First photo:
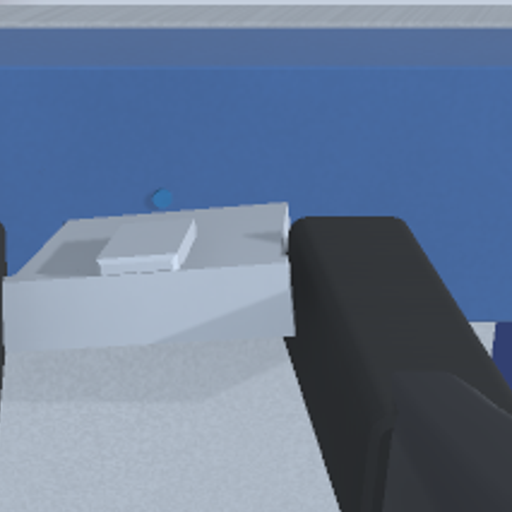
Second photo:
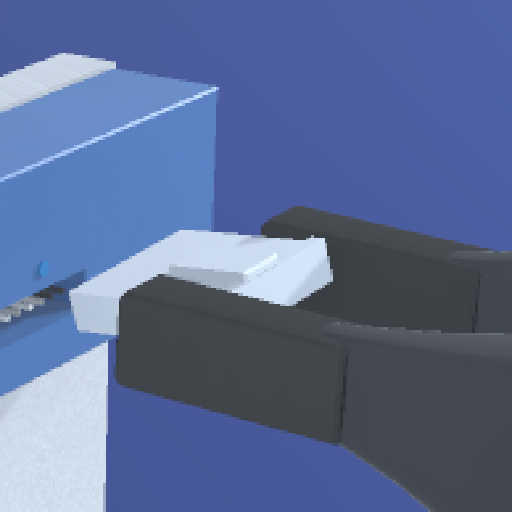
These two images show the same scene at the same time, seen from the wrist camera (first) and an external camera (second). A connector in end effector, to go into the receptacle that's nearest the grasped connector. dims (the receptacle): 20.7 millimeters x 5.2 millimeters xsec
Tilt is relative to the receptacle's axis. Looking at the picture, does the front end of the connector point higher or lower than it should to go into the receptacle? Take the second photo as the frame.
lower
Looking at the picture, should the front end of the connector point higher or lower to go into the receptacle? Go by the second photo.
higher
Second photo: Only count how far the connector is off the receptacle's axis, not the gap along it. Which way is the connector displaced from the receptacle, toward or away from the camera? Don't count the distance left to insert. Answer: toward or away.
toward
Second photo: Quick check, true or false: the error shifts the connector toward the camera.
True
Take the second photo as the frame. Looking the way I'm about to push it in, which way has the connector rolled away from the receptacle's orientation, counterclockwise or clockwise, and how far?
Counterclockwise, 9°.
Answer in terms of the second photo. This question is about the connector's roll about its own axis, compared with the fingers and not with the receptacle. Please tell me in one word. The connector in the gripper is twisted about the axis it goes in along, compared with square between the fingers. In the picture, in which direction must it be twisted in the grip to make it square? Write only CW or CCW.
CW
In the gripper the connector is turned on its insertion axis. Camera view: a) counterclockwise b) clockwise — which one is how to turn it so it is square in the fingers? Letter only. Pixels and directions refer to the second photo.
b
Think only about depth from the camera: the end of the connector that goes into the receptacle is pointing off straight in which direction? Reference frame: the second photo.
Away from the camera
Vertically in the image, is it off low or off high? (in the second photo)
High
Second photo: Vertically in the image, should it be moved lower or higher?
Lower
